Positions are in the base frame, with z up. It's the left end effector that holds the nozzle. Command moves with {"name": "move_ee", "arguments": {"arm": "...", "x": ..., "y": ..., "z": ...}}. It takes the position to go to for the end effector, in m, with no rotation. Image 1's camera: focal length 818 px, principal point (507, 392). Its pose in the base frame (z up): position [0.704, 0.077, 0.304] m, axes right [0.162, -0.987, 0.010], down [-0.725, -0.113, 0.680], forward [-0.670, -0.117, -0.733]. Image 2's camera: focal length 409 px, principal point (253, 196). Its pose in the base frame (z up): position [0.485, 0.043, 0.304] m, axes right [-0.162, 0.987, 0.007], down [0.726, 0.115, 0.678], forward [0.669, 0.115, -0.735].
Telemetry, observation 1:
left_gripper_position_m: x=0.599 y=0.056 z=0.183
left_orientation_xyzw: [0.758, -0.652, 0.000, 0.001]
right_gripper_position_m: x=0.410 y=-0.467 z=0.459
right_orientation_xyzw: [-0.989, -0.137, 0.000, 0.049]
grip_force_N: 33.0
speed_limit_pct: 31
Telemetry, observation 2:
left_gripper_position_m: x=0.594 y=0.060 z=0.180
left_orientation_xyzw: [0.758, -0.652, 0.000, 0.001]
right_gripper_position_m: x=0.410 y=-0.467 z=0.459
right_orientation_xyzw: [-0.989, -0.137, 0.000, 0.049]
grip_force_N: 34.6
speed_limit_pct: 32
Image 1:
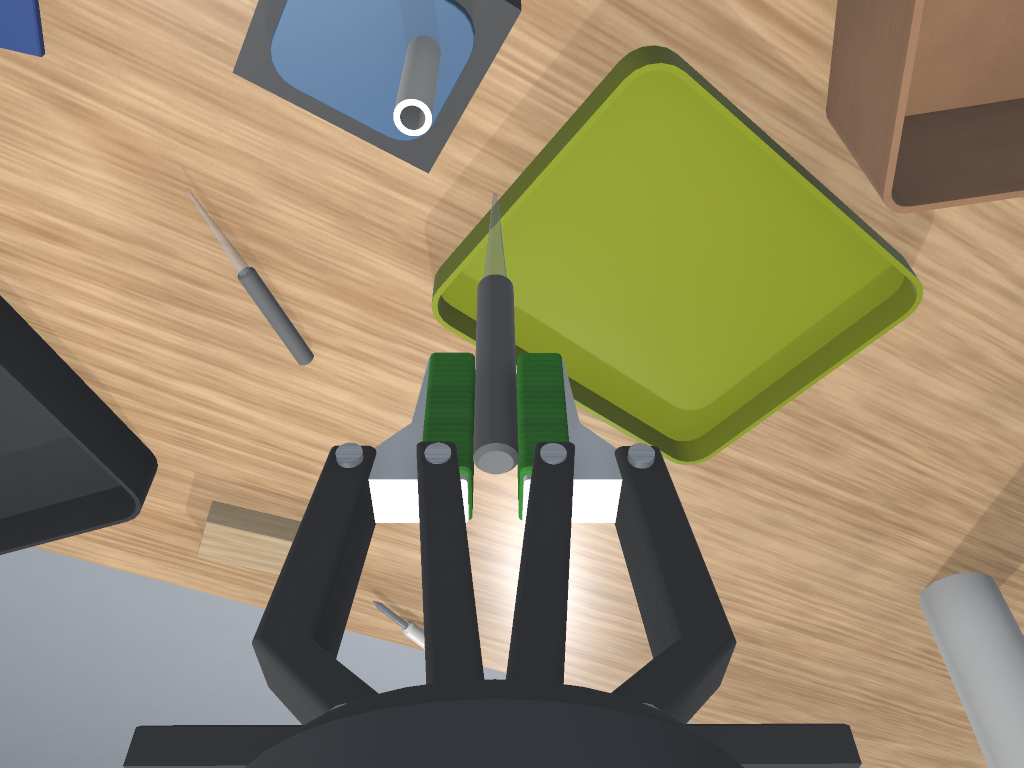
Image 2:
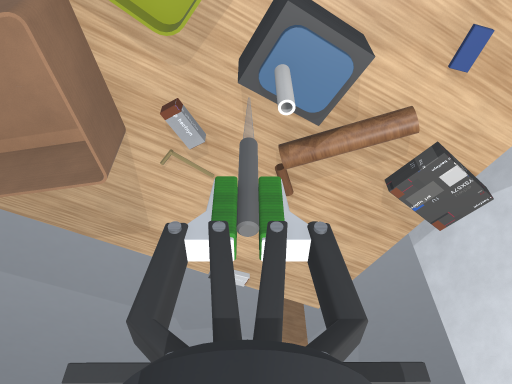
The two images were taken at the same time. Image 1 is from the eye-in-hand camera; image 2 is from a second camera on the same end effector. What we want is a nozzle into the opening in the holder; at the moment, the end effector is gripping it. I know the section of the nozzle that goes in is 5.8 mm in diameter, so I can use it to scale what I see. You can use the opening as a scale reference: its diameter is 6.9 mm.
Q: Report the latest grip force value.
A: 34.6 N
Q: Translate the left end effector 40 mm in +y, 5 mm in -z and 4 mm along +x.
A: {"name": "move_ee", "arguments": {"arm": "left", "x": 0.598, "y": 0.100, "z": 0.175}}
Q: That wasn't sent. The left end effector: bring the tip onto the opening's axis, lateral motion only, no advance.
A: {"name": "move_ee", "arguments": {"arm": "left", "x": 0.605, "y": 0.084, "z": 0.180}}
